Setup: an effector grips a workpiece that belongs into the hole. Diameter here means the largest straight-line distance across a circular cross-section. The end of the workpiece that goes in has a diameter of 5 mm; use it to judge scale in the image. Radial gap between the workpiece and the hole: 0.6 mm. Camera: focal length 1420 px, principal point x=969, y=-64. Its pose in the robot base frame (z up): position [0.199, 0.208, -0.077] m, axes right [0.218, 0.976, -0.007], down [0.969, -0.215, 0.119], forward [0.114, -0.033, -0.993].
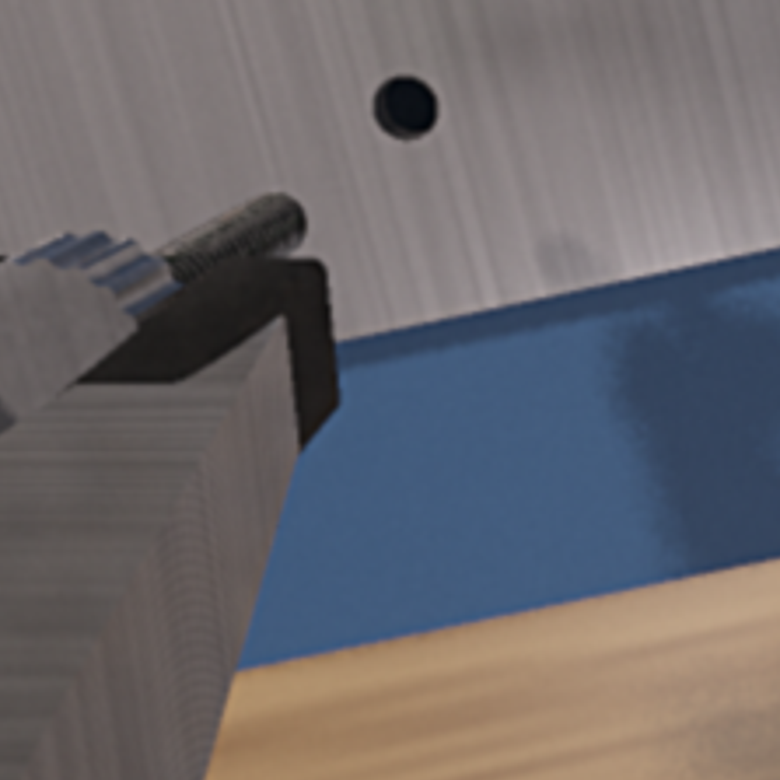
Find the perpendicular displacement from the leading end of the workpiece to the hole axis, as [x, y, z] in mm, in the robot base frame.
[-2.0, -1.5, 0.0]
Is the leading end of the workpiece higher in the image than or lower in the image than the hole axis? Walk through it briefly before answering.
Tip at x=276, y=223, hole at x=405, y=108
Gap along the axis ≈ 28.2 mm
Pushed straight in, it lands at x=427, y=125
Its miss has a component of 17.3 px toward the bottom of the picture
Scale that way ≈ 10.63 px/mm
Offset = 17.3 / 10.63 = 1.6 mm
=> lower
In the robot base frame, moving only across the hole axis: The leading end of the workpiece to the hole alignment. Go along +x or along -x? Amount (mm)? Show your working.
Move right ≈ -1.9 mm, along [0.22, 0.98, 0.00]
Move toward the bottom of the picture ≈ -1.6 mm, along [0.98, -0.22, 0.00]
x: -1.9 × 0.22 + -1.6 × 0.98 = -2.0 mm
=> -x, 2.0 mm
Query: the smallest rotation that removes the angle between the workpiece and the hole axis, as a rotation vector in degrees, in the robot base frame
[-1, 1, 0]
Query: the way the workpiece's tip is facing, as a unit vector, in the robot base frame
[0.02, 0.02, -1.00]
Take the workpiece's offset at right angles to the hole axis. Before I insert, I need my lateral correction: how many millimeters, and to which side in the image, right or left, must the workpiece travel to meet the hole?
1.9 mm, left
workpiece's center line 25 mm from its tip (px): x=42, y=363
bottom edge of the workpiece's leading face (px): x=278, y=255
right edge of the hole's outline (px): x=439, y=108
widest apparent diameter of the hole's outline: 69 px
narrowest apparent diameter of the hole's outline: 65 px
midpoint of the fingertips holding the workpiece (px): x=131, y=332
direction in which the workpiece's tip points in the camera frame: [0.03, -0.11, 0.99]
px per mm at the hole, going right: 10.8
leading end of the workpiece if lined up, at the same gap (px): x=248, y=201
